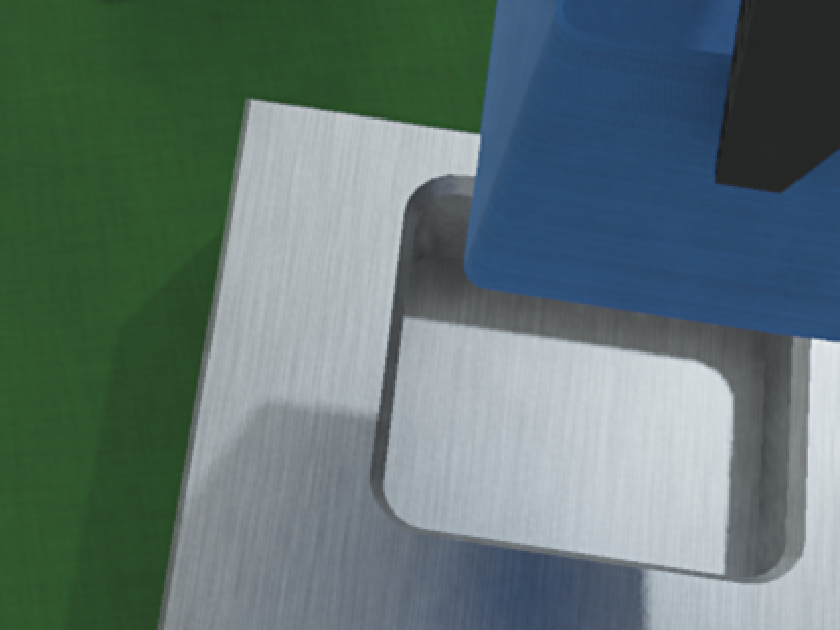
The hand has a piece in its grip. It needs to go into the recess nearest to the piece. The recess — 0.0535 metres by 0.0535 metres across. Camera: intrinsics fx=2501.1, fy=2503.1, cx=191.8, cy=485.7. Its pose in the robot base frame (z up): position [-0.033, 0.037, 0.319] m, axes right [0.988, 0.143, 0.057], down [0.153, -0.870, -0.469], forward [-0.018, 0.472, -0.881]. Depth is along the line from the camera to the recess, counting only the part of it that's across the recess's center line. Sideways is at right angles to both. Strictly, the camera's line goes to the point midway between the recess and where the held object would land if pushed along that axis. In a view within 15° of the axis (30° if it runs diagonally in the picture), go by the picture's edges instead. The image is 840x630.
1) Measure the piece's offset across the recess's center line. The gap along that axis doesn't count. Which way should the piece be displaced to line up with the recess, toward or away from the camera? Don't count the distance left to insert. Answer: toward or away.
toward
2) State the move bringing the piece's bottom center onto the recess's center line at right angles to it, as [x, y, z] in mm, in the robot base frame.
[-0.1, -5.6, 0.0]
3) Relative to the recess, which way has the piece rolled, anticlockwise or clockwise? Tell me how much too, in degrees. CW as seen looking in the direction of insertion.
0.0°
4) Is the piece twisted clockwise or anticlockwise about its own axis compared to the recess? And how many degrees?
0.0°
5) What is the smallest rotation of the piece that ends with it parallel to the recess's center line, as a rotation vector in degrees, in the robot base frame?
[-11, 0, 0]
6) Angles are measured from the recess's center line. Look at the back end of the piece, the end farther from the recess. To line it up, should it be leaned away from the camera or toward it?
Away
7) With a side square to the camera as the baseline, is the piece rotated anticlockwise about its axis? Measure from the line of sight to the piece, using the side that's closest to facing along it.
Yes
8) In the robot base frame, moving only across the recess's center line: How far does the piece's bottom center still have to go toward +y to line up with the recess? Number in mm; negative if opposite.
-6
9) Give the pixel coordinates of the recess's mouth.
(598, 371)
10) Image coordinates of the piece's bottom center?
(677, 136)
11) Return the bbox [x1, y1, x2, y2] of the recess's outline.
[380, 180, 800, 577]
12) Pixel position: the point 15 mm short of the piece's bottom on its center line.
(706, 80)
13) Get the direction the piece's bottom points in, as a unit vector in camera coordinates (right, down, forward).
[-0.03, 0.30, 0.95]
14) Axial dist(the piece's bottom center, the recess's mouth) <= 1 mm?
No
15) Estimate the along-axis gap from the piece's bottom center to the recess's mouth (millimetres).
46
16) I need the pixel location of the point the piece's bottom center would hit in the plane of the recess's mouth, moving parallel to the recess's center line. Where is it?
(601, 336)
